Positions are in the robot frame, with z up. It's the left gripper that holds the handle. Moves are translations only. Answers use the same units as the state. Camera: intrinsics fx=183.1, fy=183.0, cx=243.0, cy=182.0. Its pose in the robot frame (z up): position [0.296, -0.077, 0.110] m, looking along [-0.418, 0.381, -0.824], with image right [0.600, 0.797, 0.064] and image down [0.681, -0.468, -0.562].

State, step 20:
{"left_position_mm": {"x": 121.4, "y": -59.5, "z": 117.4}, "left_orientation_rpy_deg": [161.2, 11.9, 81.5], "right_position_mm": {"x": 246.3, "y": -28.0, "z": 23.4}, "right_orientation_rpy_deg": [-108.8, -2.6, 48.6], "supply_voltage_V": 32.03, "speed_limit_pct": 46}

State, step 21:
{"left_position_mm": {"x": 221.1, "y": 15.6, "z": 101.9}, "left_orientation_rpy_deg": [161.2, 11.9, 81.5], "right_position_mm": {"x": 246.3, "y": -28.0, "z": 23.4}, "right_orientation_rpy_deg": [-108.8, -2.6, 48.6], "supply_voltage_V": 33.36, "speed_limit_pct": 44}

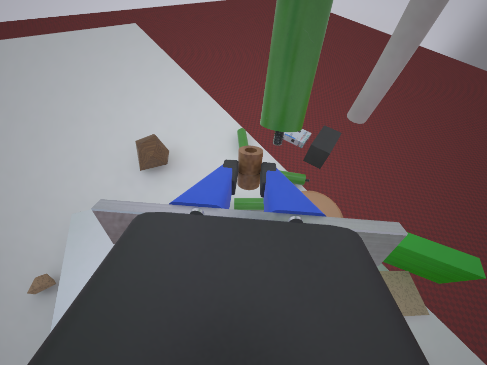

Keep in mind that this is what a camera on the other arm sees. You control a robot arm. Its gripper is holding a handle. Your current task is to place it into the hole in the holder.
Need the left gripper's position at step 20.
{"x": 121.4, "y": -59.5, "z": 117.4}
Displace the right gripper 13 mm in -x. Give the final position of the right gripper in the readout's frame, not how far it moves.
{"x": 233.3, "y": -28.0, "z": 23.4}
